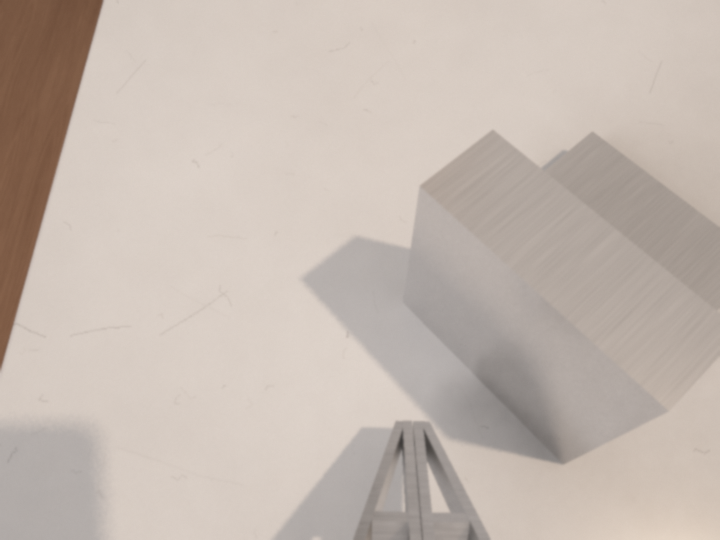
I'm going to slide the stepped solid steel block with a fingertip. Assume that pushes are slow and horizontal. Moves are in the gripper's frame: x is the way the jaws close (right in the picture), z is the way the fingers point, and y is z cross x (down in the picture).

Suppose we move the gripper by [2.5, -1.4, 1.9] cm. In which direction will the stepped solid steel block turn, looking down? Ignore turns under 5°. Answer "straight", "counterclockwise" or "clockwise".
straight
